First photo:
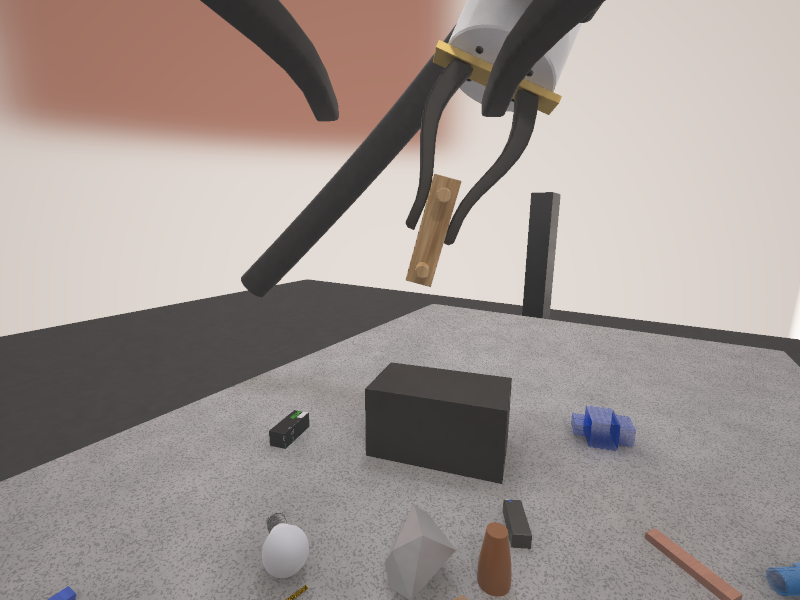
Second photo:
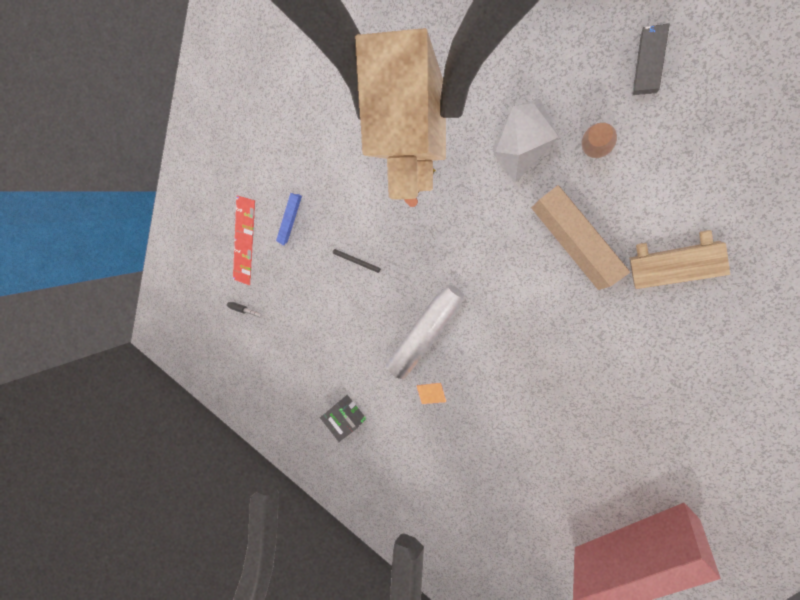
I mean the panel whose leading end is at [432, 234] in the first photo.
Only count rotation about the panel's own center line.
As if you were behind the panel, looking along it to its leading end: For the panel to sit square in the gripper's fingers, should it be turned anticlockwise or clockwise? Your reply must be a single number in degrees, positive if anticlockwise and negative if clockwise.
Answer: 8
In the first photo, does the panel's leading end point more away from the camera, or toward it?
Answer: Toward
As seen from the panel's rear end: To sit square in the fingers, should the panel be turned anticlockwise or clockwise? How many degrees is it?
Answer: 8° anticlockwise
